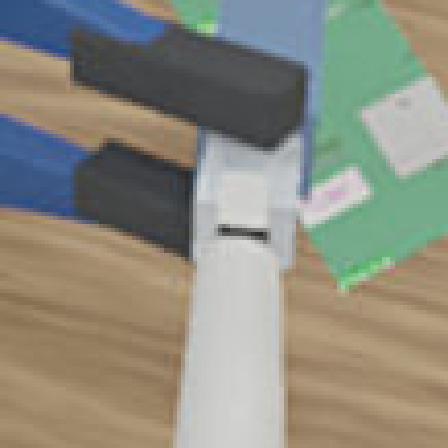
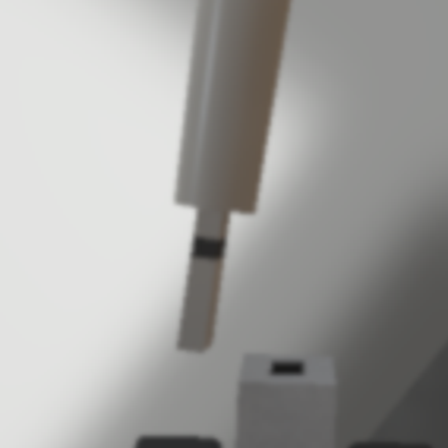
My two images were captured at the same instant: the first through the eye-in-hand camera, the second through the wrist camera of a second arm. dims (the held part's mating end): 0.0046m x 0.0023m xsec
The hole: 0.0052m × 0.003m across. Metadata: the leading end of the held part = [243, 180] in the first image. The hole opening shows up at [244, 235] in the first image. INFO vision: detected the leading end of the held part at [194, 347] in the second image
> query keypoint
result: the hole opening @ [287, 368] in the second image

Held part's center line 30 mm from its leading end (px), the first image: [230, 419]
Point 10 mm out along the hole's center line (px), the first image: [235, 297]
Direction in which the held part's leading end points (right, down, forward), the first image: [0.04, -0.63, 0.77]
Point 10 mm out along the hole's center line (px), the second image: [291, 253]
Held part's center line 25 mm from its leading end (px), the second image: [234, 66]
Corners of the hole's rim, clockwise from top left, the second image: [271, 360], [304, 361], [304, 376], [269, 374]
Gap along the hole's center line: 0.0016 m
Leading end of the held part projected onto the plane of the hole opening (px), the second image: [194, 366]
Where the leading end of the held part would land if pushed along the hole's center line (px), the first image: [244, 171]
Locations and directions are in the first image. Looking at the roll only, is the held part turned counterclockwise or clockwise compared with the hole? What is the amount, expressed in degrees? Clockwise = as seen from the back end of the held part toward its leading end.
Clockwise, 6 deg
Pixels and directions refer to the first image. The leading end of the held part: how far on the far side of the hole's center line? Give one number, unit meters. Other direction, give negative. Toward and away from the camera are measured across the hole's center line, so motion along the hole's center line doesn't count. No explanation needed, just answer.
-0.0081
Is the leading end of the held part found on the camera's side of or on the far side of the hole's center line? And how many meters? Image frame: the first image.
Camera's side, 0.0081 m
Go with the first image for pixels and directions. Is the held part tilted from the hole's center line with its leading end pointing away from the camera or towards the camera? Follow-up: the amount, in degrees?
Towards, 6 deg
